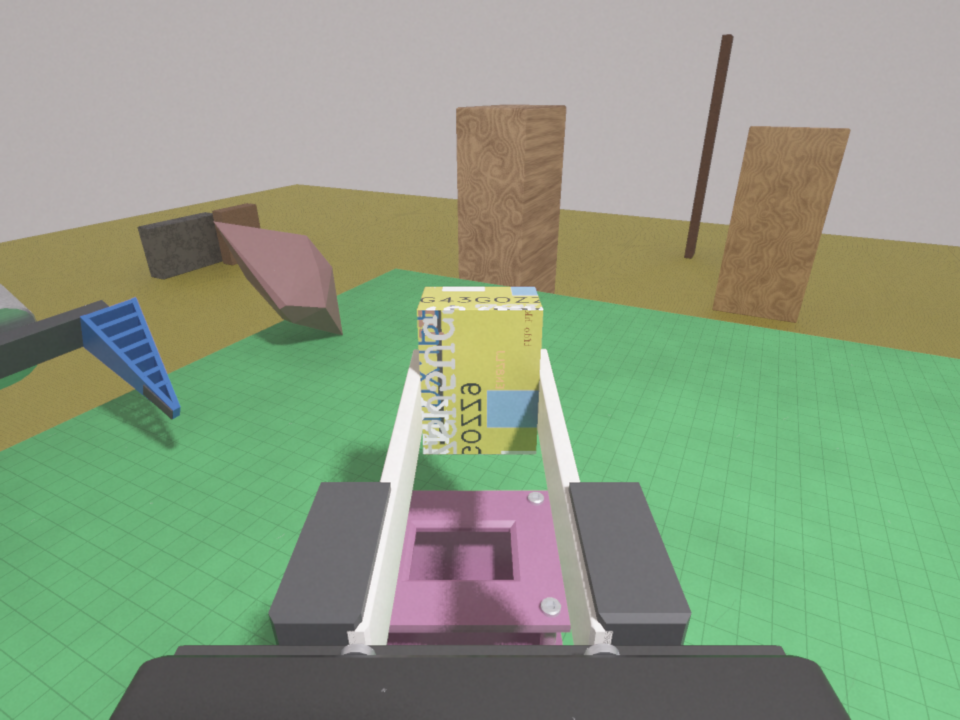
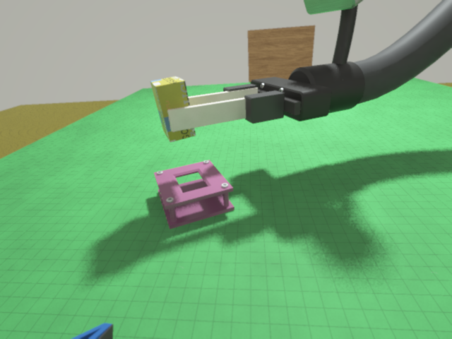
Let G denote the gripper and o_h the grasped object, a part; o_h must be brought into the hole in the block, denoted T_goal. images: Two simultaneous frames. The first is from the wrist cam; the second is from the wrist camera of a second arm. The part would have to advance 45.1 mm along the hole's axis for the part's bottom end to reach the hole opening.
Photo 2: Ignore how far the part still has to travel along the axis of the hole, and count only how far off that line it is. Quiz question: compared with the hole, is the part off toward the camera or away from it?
Away from it

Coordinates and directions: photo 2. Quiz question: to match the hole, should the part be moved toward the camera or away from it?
Toward it

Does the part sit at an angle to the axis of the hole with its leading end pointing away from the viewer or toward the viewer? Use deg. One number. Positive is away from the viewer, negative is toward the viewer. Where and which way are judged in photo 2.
1

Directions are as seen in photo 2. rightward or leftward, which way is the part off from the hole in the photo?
leftward

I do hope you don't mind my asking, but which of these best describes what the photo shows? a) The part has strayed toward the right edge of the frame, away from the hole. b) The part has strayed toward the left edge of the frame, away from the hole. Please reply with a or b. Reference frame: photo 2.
b

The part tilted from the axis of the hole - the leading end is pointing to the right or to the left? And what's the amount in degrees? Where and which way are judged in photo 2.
right, 4°

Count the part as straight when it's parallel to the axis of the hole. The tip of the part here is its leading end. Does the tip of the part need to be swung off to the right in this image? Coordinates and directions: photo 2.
No.

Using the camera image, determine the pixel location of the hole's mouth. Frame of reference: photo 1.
(462, 548)

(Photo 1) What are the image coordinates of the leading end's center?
(480, 435)

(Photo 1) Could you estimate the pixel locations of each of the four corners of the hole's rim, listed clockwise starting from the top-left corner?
(415, 524), (510, 524), (514, 576), (408, 576)

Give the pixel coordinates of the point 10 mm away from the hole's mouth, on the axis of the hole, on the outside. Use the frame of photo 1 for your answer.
(461, 526)

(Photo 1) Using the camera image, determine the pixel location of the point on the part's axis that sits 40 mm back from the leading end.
(479, 313)

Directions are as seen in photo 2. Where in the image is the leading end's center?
(178, 133)

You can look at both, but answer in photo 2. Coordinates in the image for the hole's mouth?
(190, 179)

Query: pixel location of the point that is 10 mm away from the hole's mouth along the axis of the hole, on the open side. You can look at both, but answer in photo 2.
(189, 170)

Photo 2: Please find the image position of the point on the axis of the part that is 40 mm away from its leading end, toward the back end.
(168, 87)

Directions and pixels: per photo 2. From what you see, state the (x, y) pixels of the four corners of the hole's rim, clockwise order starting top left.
(174, 175), (197, 169), (208, 185), (182, 191)

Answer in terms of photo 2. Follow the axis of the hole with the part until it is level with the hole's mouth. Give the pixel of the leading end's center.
(186, 177)

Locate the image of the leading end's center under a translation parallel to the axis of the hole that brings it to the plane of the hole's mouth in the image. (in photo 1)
(480, 542)

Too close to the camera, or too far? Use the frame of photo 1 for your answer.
Too far.

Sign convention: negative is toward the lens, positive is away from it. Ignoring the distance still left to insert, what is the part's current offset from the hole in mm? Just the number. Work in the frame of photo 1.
3.0
